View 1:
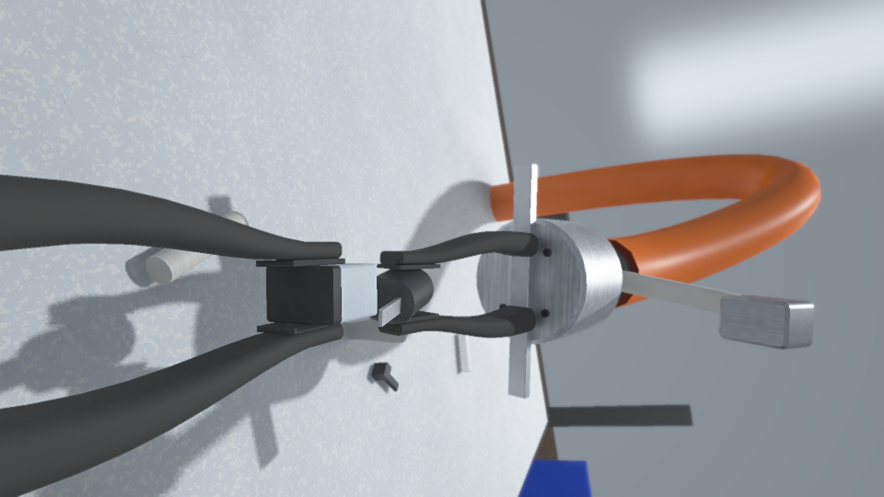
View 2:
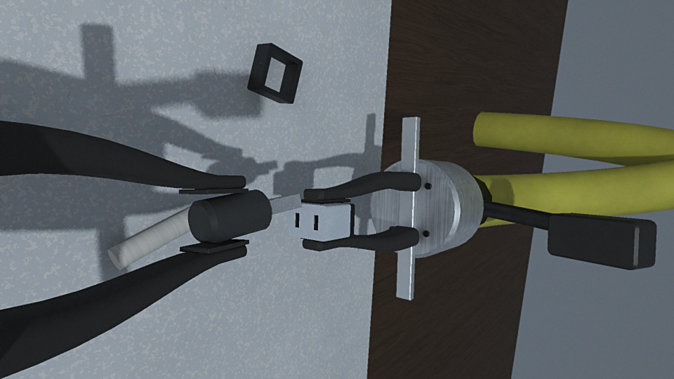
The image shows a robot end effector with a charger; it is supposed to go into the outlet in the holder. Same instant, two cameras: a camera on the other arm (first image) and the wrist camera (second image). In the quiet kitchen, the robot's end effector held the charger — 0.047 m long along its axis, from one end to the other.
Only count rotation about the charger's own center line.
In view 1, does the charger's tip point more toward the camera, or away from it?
toward
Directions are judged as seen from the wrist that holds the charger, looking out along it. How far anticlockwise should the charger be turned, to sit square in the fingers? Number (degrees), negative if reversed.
-5
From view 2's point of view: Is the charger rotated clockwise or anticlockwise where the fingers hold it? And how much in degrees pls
anticlockwise, 5 degrees
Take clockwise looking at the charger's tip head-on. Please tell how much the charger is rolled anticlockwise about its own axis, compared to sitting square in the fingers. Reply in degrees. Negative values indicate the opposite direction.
-5
